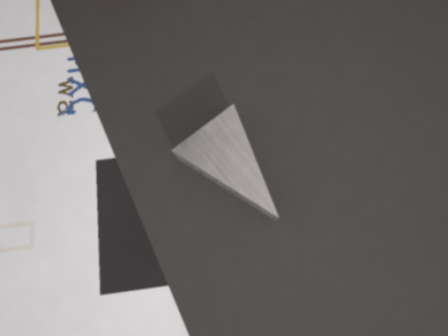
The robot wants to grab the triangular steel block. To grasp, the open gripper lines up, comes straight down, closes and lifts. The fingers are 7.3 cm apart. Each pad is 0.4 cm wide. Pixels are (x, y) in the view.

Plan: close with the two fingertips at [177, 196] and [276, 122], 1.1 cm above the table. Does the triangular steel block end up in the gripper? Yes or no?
Yes
